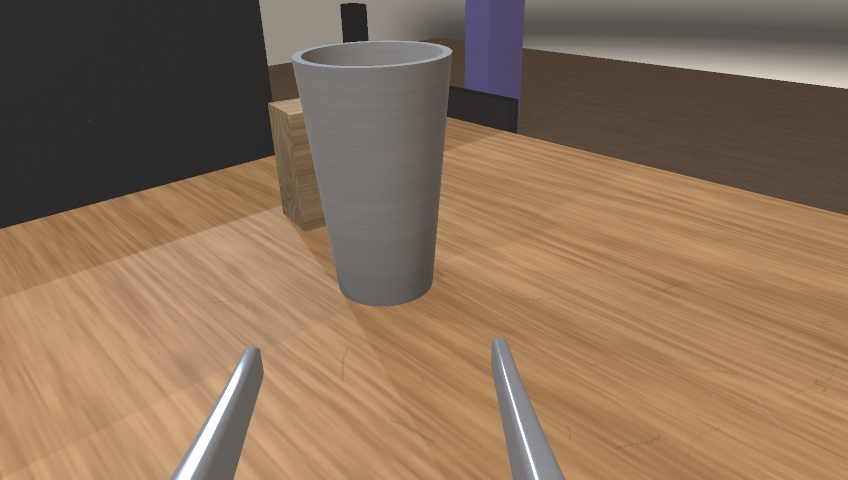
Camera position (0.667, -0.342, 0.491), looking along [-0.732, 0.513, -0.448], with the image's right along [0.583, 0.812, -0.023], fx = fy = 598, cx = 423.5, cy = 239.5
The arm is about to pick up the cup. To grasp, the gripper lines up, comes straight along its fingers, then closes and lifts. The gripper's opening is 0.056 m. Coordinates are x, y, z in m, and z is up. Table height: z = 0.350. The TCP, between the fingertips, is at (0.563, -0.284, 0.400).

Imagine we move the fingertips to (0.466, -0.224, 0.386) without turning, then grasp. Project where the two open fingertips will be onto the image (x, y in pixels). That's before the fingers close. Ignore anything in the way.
(314, 218) and (445, 214)

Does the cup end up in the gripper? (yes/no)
yes

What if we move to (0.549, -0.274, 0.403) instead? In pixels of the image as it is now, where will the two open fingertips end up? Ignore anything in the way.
(277, 309) and (486, 301)

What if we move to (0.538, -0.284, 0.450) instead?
(190, 137) and (427, 129)
